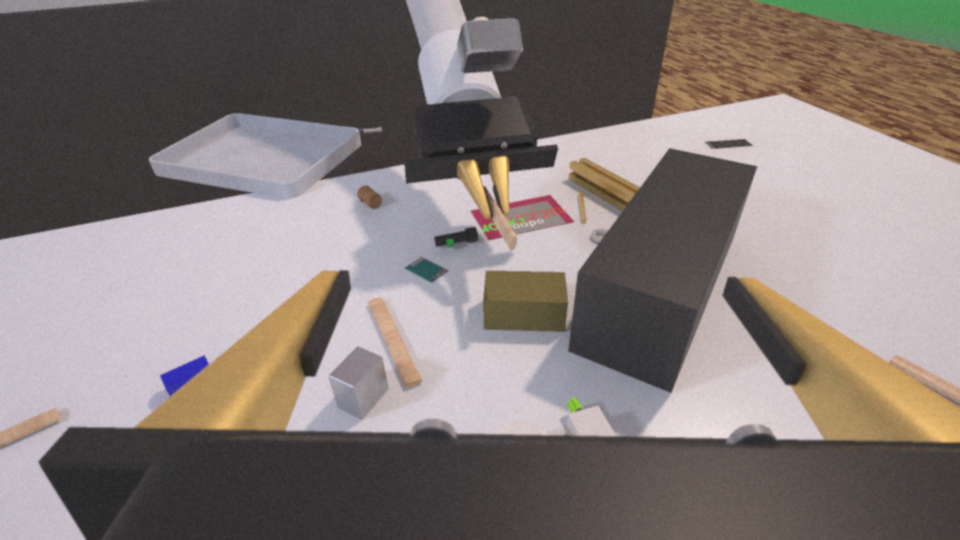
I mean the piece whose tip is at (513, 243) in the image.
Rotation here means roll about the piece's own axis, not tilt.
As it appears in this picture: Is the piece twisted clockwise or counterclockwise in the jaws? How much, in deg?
12° clockwise
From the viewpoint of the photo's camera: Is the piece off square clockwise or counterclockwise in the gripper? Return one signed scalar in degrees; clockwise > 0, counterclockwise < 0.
12
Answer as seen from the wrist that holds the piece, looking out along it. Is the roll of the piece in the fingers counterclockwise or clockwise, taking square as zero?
counterclockwise
